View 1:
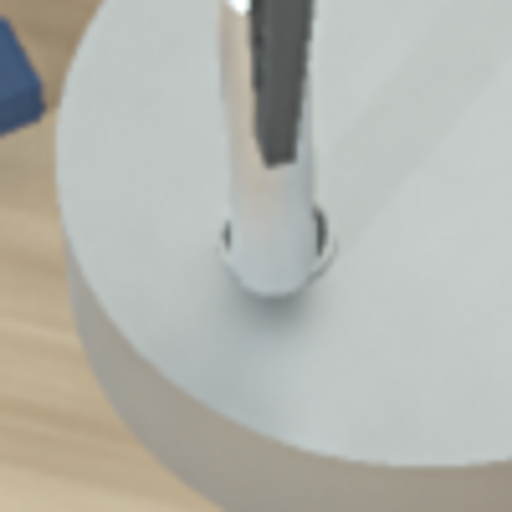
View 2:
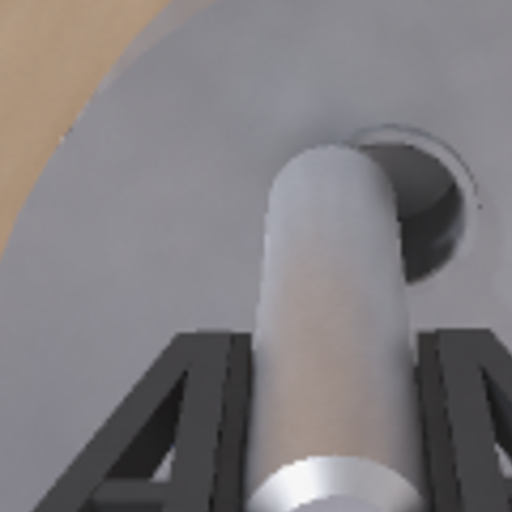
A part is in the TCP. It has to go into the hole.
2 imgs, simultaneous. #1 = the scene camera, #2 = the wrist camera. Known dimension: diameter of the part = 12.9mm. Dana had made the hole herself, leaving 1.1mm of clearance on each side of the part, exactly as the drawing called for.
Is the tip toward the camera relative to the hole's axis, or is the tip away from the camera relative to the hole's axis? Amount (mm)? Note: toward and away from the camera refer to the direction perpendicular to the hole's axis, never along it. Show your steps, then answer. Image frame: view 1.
View 1: tip at (274, 266), hole at (276, 232)
View 2: tip at (332, 200), hole at (389, 216)
Let g be the gap along the axis, d the offset away from view 1's camera, and s the offset to the right in view 1
s ≈ -0.4 mm
In view 1 it looks -5.0 mm out along the axis: 0.54 g + 0.84 d = -5.0
In view 2 it looks -6.0 mm across the axis (right is positive): 0.98 d - 0.2 s = -6.0
Solving: g = 0.4 mm, d = -6.2 mm
=> Toward, 6.2 mm
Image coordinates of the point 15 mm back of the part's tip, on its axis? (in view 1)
(272, 207)
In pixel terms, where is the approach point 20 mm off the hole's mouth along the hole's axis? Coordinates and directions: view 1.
(274, 159)
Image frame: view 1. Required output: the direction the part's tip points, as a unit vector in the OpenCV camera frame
[-0.03, 0.69, 0.73]
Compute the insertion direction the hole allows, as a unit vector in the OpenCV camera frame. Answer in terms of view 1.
[-0.04, 0.65, 0.76]
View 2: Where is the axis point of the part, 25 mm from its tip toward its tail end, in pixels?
(333, 291)
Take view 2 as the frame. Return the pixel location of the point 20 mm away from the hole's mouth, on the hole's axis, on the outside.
(386, 288)
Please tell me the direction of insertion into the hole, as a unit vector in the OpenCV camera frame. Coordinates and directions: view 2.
[0.06, -0.24, 0.97]
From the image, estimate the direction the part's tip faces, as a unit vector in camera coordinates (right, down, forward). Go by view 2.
[0.00, -0.24, 0.97]
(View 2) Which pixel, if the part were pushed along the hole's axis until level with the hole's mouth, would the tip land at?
(332, 199)
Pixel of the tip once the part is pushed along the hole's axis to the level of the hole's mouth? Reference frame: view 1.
(274, 267)
